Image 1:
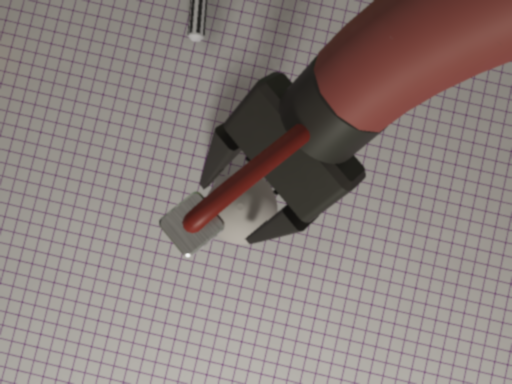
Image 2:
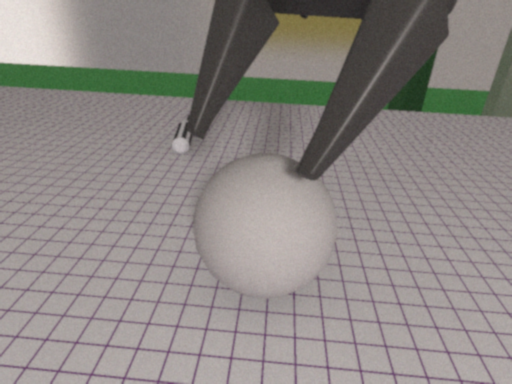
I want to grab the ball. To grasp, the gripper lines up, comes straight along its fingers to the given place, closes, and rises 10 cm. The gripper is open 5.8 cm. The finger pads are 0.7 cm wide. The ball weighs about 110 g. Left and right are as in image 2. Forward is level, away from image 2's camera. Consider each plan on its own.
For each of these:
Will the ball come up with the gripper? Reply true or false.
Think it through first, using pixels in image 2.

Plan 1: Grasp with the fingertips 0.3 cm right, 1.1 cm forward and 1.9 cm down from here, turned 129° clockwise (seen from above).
Open fingertips: (189, 184) and (306, 179)
Their height above the table: 5.7 cm
Way in: a finger hits the ball at (314, 176).
Answer: false

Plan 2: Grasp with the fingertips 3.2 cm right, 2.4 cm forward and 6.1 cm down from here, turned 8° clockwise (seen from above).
Open fingertips: (263, 217) and (337, 264)
Their height above the table: 1.5 cm
Way in: clear.
The fingers overlap it by 1.8 cm from their tips.
They meet a corner or a slope.
That's too steep for friction to hold.
Answer: false
